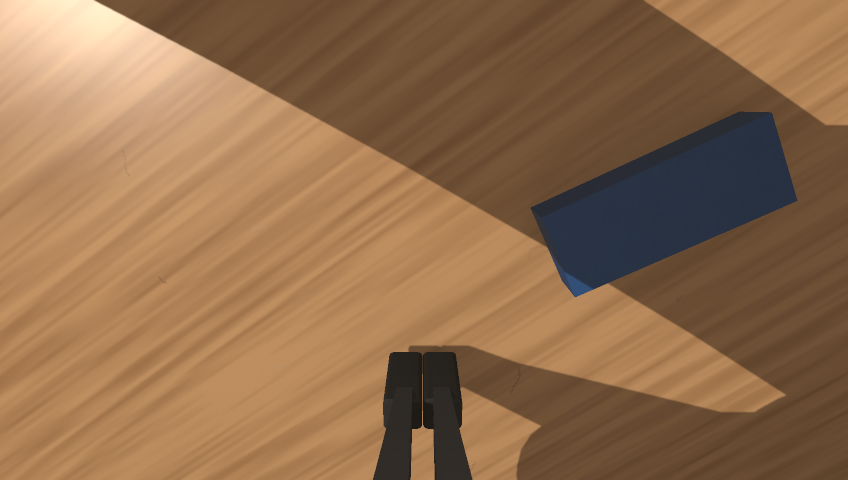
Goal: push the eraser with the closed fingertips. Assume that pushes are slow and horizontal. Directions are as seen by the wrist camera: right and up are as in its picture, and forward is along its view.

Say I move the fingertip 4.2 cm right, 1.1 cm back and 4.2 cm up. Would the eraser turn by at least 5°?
Yes.
